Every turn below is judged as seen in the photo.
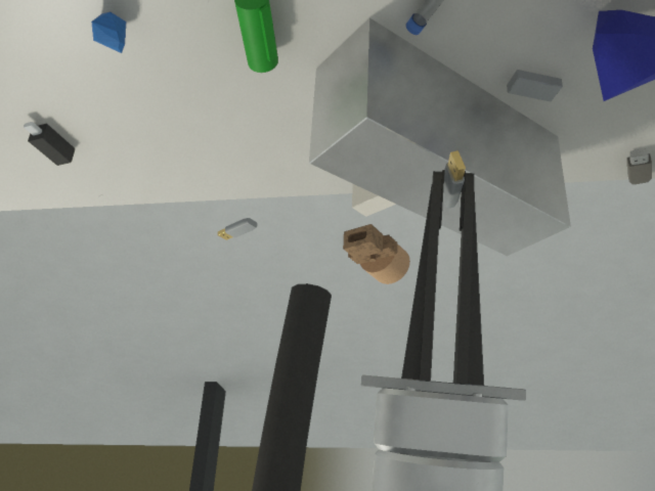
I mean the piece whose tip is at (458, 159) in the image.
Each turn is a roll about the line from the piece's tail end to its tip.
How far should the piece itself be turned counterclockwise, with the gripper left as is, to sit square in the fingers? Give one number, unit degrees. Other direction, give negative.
-22

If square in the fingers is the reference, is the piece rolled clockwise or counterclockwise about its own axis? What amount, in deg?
Counterclockwise, 22 deg
